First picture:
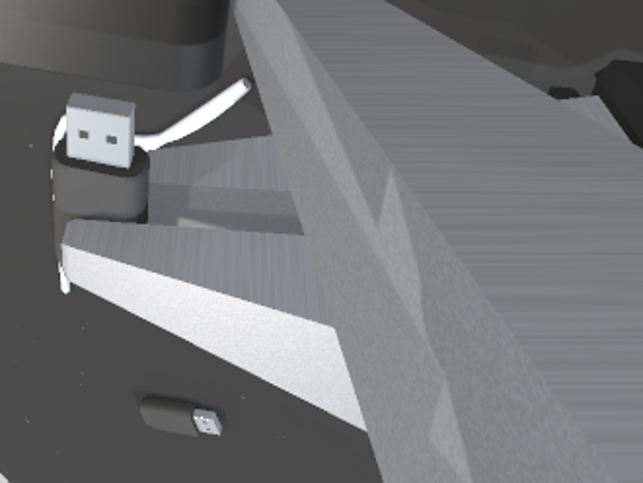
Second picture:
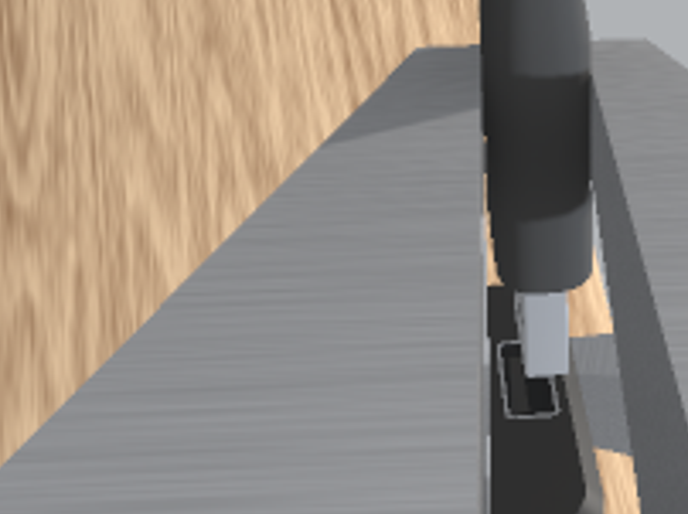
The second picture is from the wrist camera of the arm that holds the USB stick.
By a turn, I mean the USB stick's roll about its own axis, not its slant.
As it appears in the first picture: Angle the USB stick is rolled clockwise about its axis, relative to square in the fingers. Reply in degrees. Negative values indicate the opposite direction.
4
